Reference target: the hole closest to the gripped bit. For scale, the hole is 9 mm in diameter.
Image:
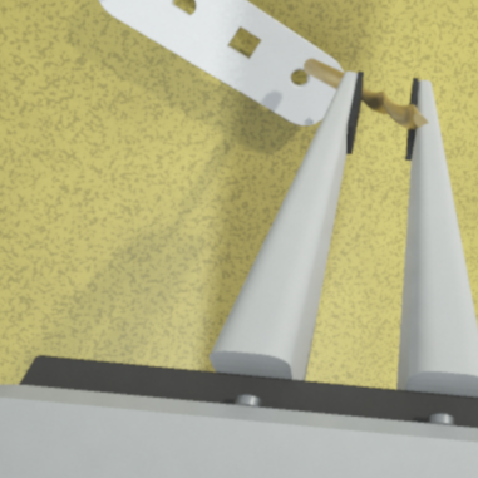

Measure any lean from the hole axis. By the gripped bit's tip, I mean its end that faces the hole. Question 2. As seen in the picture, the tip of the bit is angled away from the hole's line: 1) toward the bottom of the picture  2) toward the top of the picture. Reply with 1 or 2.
2
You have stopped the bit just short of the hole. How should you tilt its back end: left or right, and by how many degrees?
Left, 17°
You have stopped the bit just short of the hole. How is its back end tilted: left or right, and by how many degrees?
Right, 17°
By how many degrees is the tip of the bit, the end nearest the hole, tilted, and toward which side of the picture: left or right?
17° to the left
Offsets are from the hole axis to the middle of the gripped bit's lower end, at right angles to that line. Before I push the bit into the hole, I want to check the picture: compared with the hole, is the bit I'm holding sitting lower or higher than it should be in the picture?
higher
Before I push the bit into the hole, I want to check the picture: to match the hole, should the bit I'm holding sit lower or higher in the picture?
lower
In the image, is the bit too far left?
No
